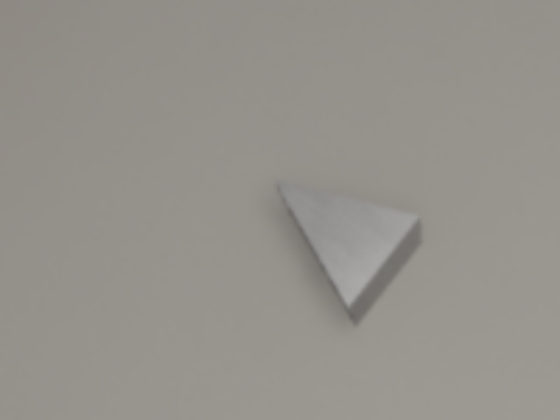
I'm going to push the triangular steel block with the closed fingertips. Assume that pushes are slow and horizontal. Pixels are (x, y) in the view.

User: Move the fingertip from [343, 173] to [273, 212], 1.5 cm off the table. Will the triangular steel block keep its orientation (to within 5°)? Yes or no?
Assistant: No
